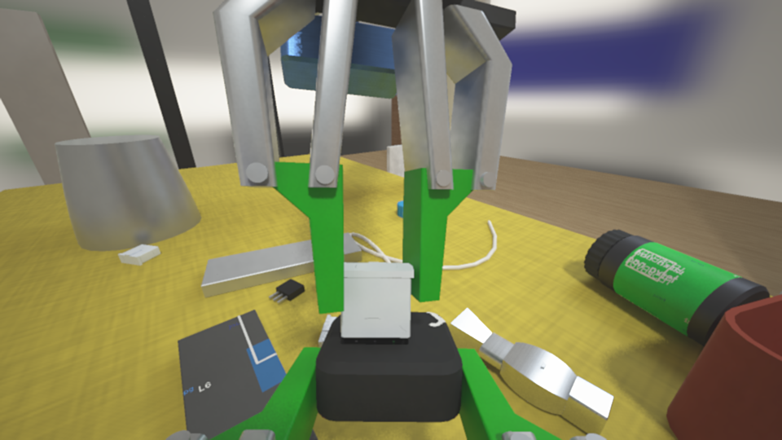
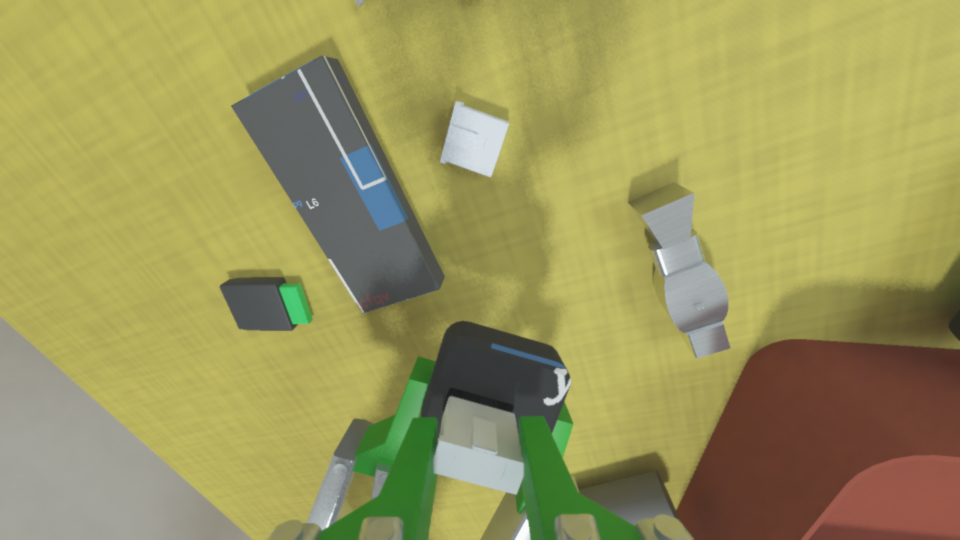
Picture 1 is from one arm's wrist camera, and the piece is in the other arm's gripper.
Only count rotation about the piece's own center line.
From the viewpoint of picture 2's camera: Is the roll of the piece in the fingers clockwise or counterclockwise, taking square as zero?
clockwise
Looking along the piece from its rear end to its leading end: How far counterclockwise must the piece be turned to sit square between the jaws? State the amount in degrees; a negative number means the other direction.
17
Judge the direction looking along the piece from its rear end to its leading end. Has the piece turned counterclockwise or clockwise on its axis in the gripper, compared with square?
clockwise
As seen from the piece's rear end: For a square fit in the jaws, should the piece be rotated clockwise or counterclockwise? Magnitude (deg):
counterclockwise, 17°
